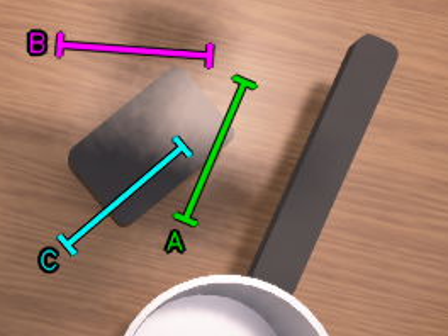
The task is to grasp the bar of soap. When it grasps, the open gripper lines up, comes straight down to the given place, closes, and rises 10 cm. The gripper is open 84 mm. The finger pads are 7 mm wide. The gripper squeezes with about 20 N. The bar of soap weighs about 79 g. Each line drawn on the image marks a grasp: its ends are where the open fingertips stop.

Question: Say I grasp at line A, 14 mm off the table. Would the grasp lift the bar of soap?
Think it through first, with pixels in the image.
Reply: Open fingertips: [185, 219] and [244, 82]
Way in: clear.
The fingers overlap it by 9 mm from their tips.
They meet a corner or a slope.
That's too steep for friction to hold.
Answer: No
